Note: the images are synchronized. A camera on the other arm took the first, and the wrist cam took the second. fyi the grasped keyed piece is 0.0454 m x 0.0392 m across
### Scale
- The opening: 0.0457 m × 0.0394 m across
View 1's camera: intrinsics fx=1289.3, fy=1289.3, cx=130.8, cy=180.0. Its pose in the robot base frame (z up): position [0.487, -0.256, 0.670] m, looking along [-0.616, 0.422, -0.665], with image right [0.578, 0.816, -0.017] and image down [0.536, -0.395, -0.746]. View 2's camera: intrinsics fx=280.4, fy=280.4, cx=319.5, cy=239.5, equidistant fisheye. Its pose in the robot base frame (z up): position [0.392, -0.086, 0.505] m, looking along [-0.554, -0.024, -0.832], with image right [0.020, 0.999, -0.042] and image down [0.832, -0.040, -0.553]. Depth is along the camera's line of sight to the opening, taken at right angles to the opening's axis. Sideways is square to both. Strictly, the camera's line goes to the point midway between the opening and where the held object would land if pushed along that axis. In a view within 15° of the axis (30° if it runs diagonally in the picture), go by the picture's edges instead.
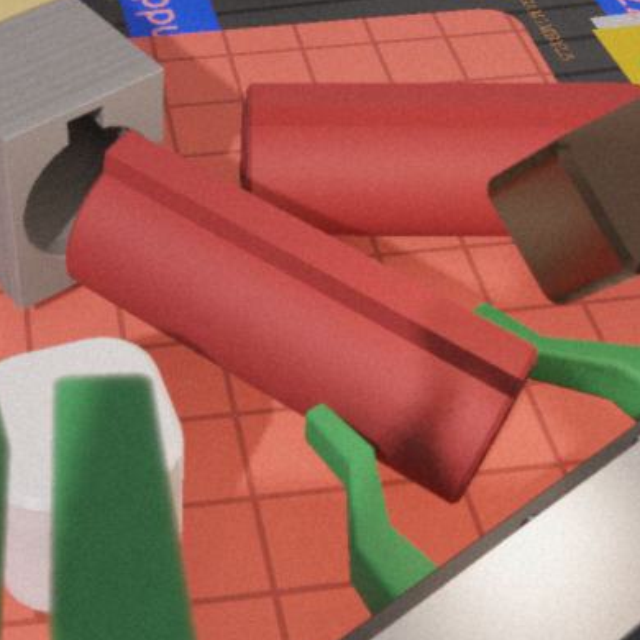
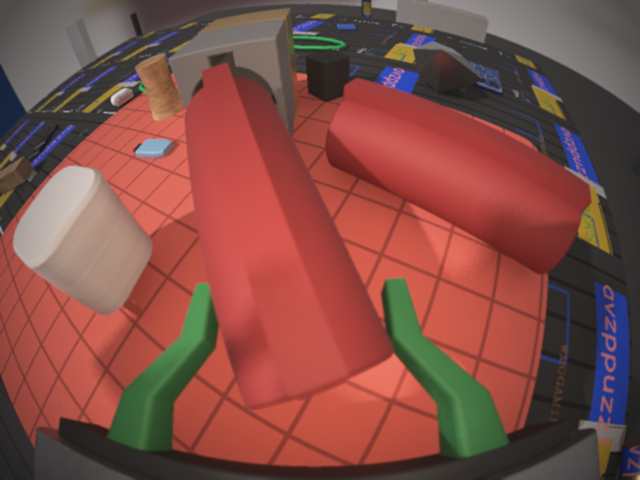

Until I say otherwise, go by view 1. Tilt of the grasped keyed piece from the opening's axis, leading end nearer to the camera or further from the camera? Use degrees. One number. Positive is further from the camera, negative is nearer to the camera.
-17
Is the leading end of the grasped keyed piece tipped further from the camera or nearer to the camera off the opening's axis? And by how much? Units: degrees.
17° nearer
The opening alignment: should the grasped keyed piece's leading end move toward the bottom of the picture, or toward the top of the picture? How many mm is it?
0.0 mm
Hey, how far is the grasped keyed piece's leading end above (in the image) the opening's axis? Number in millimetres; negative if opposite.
0.0
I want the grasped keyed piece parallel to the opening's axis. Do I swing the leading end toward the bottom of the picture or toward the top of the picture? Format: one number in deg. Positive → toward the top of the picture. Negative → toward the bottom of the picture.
14
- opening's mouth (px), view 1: (90, 193)
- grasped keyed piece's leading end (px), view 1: (108, 211)
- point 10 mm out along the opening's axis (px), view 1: (112, 215)
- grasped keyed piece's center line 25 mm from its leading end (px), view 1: (190, 257)
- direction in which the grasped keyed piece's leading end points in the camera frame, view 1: [-0.82, -0.45, 0.35]
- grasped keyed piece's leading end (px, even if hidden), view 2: (229, 115)
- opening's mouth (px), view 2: (233, 106)
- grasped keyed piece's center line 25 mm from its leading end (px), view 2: (239, 151)
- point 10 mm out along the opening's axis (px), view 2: (228, 118)
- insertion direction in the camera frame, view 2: [-0.02, -0.83, 0.55]
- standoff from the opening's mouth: 8.0 mm
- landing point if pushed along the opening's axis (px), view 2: (233, 106)
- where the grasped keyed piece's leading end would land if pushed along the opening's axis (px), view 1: (90, 194)
